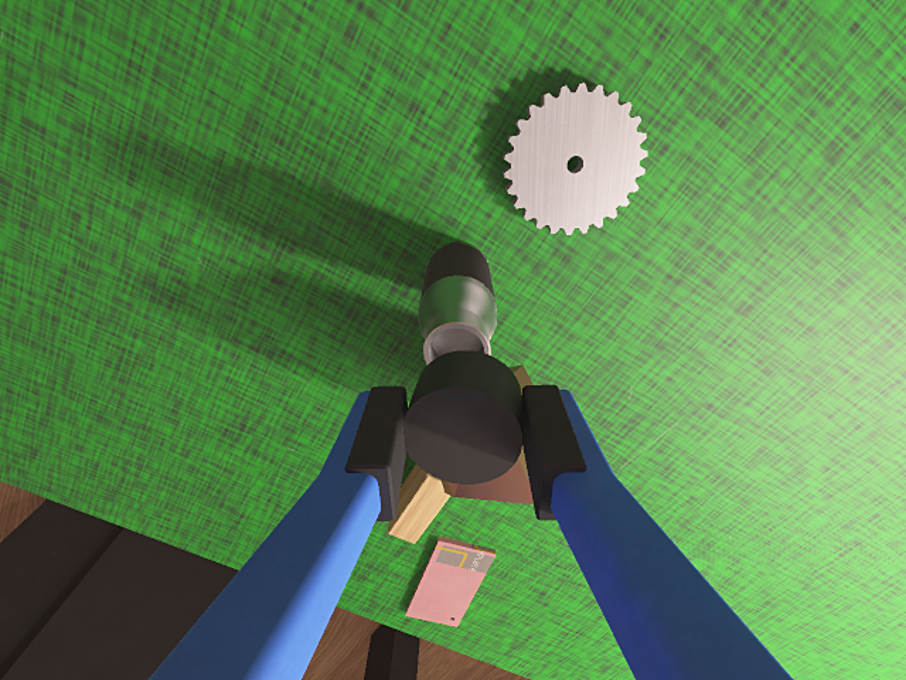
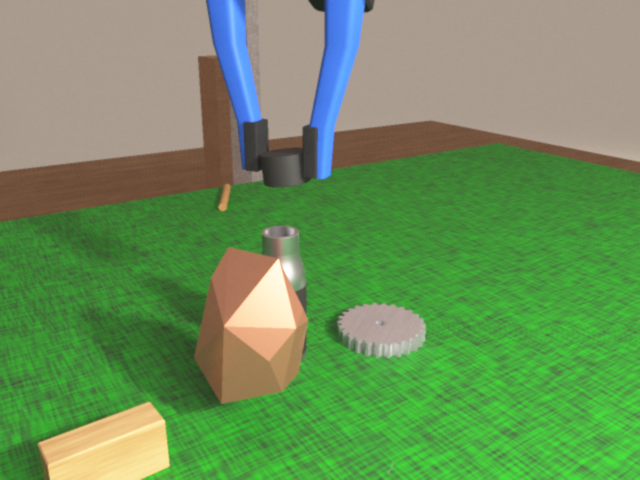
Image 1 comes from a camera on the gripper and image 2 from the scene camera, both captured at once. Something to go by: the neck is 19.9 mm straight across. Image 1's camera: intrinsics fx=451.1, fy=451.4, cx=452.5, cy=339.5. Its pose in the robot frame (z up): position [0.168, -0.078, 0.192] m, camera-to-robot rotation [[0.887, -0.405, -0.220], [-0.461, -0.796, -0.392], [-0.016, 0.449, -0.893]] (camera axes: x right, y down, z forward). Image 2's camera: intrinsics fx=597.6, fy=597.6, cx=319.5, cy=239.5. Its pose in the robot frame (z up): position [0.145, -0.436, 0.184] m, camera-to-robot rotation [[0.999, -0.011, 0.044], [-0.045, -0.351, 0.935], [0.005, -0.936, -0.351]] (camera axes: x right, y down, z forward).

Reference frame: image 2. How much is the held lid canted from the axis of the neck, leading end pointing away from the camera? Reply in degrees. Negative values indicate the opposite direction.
-3
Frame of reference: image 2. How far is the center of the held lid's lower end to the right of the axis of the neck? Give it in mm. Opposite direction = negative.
4.2
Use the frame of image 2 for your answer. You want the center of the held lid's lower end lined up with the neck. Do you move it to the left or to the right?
Left
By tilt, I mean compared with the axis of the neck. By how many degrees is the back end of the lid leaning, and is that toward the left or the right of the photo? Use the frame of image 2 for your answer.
6°, toward the left.
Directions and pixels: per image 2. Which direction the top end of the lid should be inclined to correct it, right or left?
It should be inclined to the right.
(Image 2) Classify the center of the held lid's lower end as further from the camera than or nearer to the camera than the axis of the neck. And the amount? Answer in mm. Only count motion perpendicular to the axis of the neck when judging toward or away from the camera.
Further, 1.4 mm
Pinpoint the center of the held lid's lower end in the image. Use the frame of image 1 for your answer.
(468, 396)
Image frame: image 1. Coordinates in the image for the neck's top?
(456, 353)
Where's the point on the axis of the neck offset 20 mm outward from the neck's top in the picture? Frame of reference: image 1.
(456, 391)
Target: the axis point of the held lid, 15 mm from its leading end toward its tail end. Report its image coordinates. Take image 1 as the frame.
(461, 437)
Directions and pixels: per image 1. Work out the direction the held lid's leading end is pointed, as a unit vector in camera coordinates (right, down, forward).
[0.12, -0.45, 0.88]
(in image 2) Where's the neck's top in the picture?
(280, 231)
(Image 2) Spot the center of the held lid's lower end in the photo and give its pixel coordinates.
(287, 181)
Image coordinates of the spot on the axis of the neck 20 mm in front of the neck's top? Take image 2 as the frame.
(279, 195)
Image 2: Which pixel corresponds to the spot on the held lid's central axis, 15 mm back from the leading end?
(284, 153)
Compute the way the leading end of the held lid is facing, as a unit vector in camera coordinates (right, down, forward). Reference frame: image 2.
[0.10, 0.95, 0.31]
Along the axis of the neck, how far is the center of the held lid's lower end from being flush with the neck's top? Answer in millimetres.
27.2 mm
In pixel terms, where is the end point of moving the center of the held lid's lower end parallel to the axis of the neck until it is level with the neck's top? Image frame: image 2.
(288, 230)
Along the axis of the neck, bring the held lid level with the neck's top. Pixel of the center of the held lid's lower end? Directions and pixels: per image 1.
(467, 343)
